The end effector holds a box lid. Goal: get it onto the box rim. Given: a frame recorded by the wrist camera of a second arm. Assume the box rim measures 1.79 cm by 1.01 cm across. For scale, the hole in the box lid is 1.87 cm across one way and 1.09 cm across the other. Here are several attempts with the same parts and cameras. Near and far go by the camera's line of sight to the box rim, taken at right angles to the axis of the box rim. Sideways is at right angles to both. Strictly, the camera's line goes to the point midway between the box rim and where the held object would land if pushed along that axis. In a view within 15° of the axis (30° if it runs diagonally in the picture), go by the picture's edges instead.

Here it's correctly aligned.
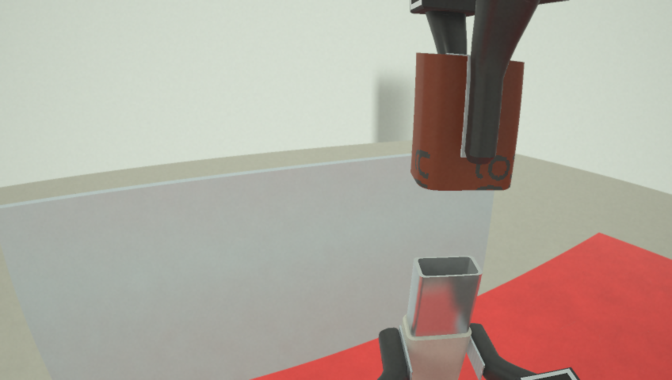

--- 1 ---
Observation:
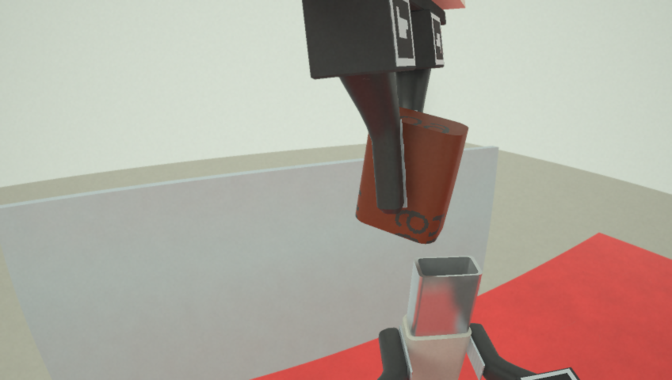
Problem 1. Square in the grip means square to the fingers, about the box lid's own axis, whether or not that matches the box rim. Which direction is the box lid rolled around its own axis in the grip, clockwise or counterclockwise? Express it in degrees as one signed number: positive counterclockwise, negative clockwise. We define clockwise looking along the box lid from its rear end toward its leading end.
-4

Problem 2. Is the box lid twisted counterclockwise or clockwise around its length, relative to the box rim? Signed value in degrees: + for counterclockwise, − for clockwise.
-28
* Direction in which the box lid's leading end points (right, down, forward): [-0.12, 0.90, 0.43]

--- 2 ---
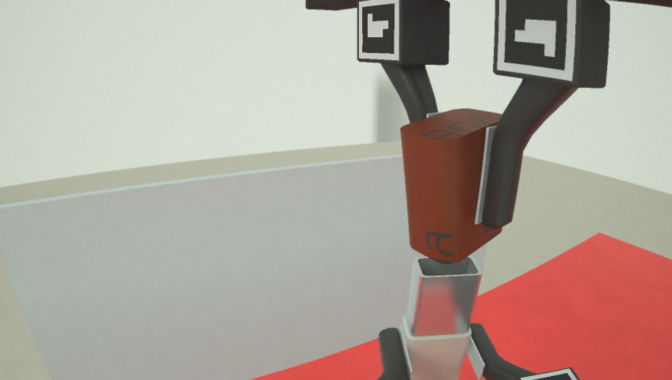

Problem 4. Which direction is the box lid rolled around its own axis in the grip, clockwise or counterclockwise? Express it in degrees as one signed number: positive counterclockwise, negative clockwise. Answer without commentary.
0

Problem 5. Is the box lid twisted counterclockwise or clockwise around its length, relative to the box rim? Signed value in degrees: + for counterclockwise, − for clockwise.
33
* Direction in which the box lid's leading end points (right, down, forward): [0.15, 0.90, 0.40]

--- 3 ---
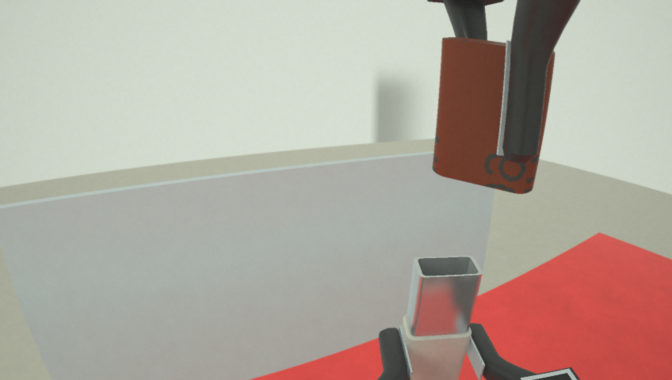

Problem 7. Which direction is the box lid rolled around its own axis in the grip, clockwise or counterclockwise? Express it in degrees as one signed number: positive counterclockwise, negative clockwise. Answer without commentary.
-31

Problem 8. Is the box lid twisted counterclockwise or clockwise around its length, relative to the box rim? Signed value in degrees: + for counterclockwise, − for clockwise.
-31
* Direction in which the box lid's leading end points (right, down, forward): [0.00, 0.90, 0.44]

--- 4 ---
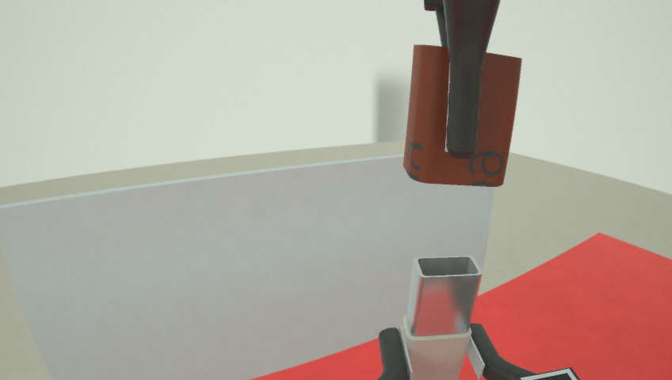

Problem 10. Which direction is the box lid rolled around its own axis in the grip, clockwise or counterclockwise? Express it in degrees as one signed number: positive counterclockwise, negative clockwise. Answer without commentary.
13

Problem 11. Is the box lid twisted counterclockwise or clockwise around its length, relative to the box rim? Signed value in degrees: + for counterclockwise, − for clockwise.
0
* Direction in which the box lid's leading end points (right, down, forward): [-0.05, 0.93, 0.36]

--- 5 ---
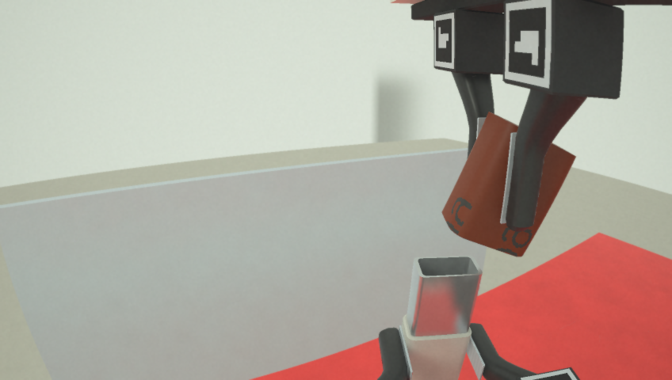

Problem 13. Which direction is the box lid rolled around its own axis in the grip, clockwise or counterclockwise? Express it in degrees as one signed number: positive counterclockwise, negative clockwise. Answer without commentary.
-7

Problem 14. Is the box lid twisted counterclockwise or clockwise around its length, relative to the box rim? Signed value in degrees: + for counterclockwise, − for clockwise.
-2
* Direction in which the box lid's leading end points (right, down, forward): [-0.34, 0.87, 0.35]

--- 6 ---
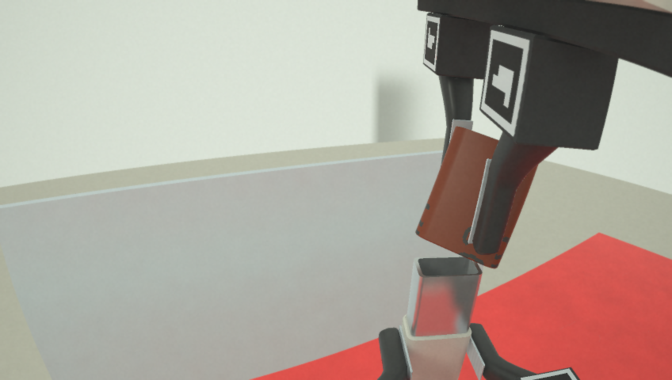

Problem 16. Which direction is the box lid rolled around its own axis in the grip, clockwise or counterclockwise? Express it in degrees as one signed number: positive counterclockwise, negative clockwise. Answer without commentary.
-35

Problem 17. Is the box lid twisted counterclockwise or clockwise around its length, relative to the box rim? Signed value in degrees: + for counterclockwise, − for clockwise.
-31
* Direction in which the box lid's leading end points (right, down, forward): [-0.34, 0.93, 0.13]

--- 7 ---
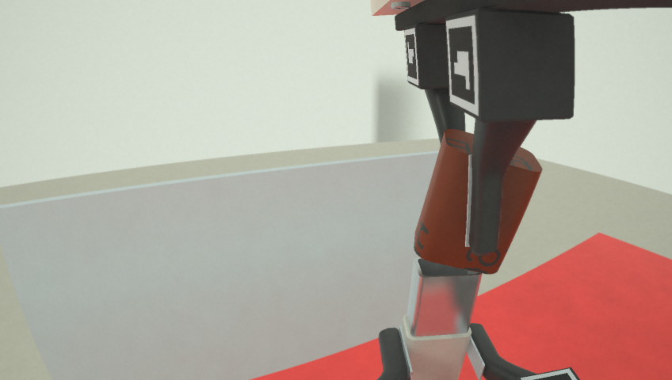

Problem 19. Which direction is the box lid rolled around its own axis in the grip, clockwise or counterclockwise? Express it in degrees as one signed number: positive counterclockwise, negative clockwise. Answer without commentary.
-12

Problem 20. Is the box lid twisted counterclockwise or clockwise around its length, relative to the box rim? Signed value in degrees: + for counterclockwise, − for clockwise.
-12
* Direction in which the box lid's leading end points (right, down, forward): [-0.15, 0.86, 0.48]
